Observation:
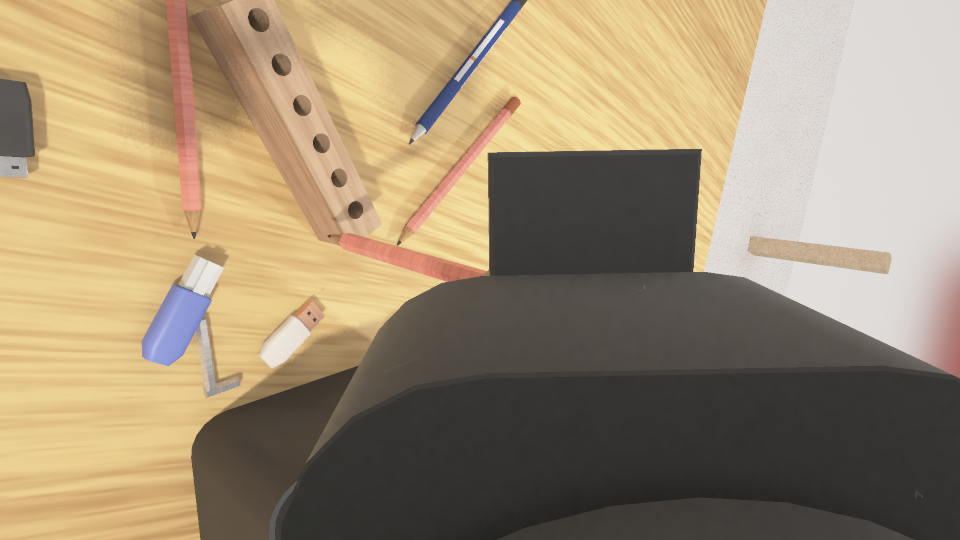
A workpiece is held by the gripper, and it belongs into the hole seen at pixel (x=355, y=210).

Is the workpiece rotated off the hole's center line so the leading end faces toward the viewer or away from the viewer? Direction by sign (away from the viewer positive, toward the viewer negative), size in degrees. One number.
-5

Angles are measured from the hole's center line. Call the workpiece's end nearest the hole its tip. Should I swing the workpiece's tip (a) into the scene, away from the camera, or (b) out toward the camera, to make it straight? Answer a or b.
a

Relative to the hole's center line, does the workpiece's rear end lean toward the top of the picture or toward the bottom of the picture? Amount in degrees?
Down, 3°

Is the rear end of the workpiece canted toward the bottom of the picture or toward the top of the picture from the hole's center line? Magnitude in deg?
Down, 3°

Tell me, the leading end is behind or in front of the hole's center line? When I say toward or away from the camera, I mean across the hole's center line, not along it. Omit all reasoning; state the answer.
In front

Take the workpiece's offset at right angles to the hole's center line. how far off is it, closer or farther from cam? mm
closer, 19.5 mm

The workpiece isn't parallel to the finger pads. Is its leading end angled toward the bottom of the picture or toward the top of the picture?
Up

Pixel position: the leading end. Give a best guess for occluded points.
(328, 235)

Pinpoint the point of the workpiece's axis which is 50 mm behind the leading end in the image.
(405, 258)

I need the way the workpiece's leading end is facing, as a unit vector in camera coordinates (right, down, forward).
[-0.79, -0.22, 0.58]

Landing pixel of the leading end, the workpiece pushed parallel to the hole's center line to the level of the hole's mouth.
(316, 233)

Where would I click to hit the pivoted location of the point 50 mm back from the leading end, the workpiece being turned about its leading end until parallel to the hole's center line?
(398, 251)
